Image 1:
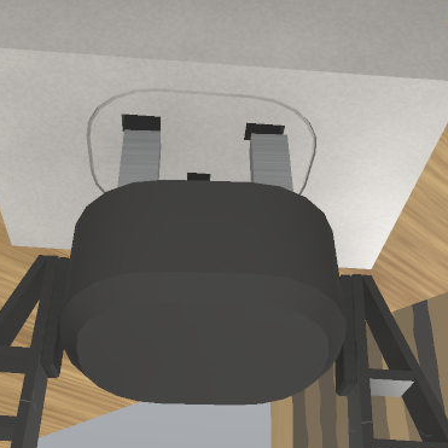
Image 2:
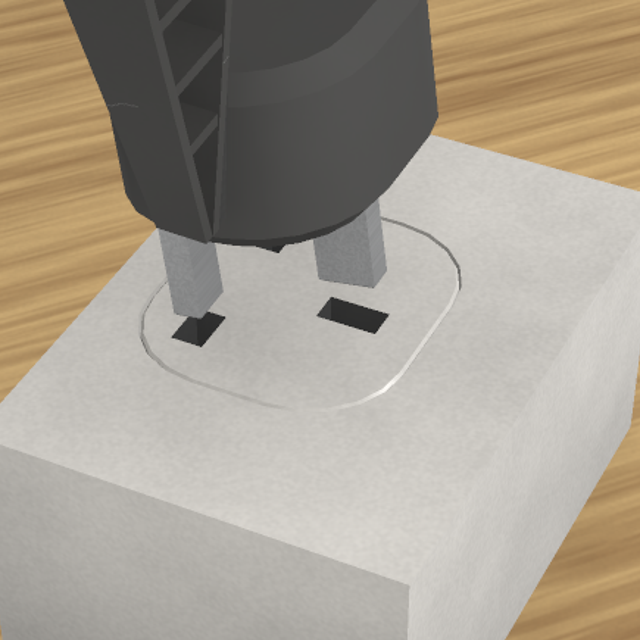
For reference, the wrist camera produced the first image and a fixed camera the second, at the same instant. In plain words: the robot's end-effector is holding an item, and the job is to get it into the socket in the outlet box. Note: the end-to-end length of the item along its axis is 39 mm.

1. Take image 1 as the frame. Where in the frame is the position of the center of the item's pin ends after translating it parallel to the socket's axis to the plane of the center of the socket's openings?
(204, 161)
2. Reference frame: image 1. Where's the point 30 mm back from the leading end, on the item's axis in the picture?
(202, 309)
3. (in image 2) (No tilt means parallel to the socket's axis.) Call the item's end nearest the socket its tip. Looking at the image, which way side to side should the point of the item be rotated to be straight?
Left
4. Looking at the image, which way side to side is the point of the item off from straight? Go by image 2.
Right
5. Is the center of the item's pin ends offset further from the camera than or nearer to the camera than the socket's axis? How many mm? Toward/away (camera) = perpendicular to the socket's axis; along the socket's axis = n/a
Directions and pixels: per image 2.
further, 1.0 mm
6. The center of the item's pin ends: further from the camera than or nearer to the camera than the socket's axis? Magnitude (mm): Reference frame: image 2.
further, 1.0 mm
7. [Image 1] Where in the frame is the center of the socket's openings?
(200, 162)
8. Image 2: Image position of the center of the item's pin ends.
(301, 270)
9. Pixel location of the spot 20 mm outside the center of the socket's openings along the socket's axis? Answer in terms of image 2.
(300, 174)
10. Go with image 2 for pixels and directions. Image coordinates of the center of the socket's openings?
(301, 299)
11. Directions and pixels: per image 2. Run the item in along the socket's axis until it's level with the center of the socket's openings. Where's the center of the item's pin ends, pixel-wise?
(301, 295)
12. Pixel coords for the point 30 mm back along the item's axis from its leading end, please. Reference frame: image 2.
(271, 63)
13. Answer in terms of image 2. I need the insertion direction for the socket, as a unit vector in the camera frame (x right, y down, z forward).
[0.01, 0.71, 0.71]
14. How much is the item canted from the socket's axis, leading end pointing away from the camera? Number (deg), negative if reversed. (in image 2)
-5
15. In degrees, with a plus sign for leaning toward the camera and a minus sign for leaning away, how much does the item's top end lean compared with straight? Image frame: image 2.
-5°
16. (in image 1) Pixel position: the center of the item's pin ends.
(203, 178)
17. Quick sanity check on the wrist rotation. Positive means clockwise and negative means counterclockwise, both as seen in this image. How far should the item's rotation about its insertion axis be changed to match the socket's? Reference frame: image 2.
2°
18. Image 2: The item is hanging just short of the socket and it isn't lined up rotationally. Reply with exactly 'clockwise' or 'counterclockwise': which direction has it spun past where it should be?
counterclockwise
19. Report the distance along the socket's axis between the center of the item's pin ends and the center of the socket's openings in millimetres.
4.1 mm
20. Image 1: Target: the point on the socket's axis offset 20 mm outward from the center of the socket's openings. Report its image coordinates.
(194, 251)
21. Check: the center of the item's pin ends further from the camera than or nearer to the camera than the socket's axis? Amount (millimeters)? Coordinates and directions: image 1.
nearer, 0.4 mm
